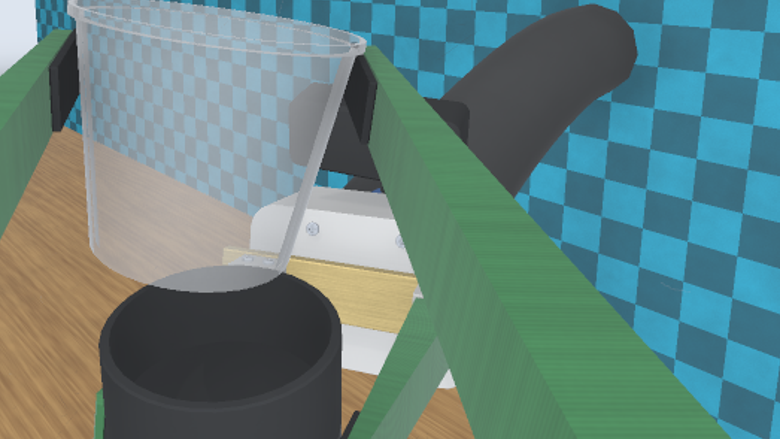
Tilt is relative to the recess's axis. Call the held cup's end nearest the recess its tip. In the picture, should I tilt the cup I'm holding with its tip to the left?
No
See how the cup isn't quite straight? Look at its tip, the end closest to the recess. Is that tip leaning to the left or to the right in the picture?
Left
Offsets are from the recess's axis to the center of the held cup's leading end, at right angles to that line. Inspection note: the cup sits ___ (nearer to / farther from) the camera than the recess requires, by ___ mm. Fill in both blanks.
Farther from, 10.4 mm
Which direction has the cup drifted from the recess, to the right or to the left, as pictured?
It has drifted to the left.
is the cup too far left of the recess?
yes
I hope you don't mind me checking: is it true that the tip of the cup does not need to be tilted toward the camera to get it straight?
Yes
